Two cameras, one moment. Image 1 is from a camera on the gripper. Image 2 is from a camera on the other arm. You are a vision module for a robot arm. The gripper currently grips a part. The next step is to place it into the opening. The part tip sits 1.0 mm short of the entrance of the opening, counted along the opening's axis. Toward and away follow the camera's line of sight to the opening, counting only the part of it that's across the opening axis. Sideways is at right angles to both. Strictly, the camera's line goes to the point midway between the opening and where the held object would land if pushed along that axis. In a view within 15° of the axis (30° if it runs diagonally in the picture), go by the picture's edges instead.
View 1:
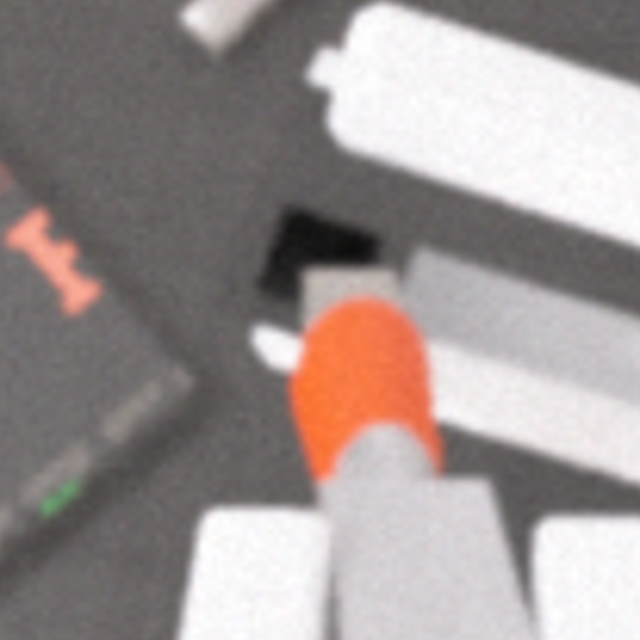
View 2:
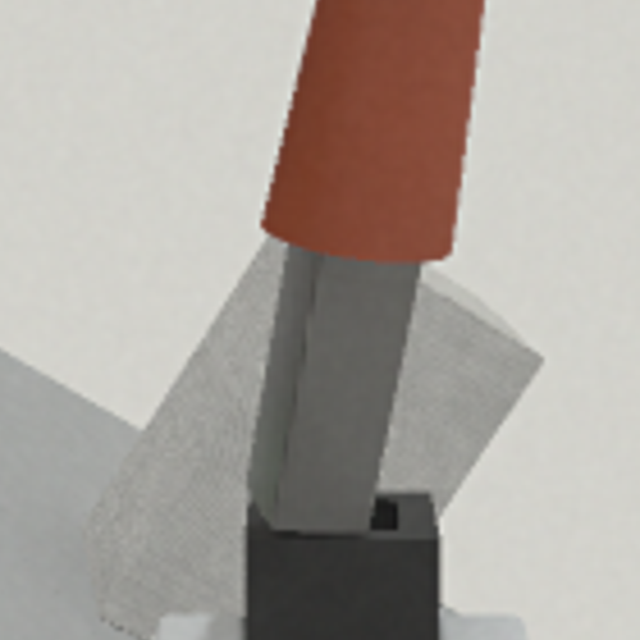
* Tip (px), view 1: [349, 313]
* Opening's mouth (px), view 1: [319, 265]
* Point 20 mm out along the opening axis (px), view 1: [266, 383]
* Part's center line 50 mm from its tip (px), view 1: [399, 576]
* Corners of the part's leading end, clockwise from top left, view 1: [303, 269], [396, 269], [394, 357], [302, 357]
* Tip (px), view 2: [305, 510]
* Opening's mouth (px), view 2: [341, 514]
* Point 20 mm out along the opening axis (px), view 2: [342, 176]
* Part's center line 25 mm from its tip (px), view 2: [384, 90]
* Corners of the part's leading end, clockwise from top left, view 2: [243, 487], [338, 491], [369, 535], [270, 531]
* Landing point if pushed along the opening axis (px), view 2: [305, 526]
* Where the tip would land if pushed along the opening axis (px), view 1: [351, 308]
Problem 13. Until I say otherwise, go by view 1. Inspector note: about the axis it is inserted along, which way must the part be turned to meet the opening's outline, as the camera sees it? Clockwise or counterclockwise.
clockwise
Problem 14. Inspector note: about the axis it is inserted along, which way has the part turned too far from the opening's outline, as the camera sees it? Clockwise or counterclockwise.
counterclockwise
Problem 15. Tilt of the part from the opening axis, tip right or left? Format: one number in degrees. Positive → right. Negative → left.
-8
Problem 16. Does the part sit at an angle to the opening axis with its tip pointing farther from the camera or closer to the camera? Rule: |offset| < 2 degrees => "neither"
Farther
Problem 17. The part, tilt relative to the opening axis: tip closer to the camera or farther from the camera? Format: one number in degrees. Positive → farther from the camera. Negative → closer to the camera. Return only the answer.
10
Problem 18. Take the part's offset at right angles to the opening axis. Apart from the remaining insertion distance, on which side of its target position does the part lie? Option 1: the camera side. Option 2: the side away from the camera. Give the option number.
2
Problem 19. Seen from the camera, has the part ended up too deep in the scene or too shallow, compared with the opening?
Too deep
